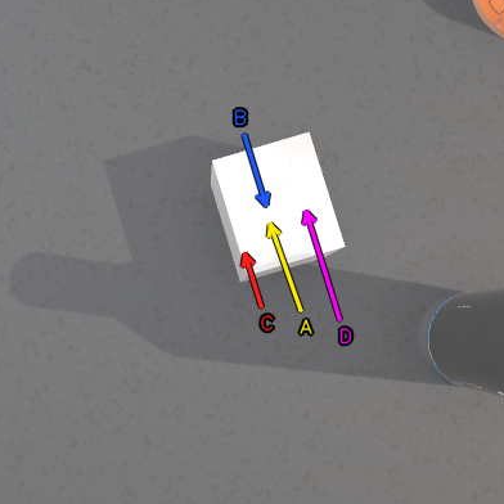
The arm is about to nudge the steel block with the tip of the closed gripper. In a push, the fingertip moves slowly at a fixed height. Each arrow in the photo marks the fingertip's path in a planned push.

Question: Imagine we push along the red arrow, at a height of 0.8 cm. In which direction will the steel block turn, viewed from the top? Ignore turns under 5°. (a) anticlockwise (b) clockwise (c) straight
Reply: b
